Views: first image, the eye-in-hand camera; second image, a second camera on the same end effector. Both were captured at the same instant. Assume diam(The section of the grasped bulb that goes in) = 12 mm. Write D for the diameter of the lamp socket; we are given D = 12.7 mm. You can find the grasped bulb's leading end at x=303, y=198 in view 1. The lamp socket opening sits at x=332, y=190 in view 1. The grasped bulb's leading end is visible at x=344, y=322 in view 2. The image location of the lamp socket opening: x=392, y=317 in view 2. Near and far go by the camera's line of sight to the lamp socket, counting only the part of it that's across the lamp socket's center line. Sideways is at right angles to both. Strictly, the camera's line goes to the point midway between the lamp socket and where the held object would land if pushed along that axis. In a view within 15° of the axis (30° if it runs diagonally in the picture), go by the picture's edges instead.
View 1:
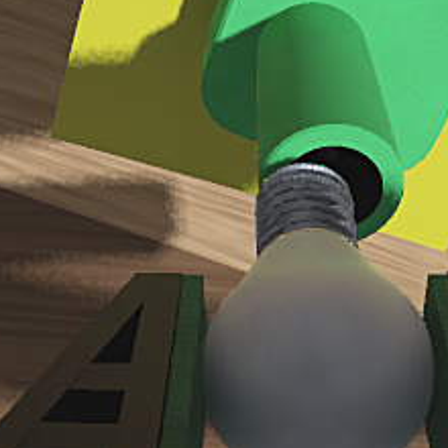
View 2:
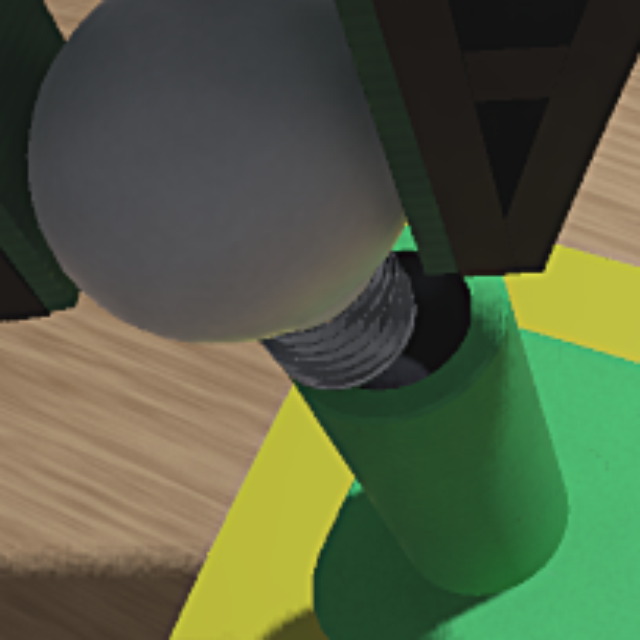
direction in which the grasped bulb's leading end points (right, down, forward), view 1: [0.02, -0.72, 0.70]
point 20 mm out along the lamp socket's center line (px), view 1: x=346, y=298
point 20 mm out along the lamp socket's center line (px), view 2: x=320, y=160
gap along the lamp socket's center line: 0.8 mm

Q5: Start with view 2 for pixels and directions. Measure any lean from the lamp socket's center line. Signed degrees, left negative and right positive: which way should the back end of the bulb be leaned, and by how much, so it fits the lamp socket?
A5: +3°

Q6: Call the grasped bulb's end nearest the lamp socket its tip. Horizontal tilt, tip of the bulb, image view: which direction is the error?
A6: Right
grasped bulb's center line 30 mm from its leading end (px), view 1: x=319, y=402
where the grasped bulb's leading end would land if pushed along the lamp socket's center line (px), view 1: x=303, y=194
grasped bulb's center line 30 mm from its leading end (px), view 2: x=205, y=114

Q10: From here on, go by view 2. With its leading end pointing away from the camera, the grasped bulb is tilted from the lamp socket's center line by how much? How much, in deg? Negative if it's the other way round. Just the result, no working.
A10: 6

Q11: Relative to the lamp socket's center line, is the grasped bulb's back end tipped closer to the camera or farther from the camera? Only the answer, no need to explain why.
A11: closer
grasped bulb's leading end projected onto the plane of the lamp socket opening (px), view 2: x=346, y=327

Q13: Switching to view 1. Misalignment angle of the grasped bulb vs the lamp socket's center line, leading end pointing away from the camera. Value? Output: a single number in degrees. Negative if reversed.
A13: -7

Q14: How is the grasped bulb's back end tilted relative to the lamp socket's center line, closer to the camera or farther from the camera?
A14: farther

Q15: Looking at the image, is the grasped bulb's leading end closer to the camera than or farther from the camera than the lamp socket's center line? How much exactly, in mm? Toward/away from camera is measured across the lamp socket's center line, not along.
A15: farther, 0.2 mm
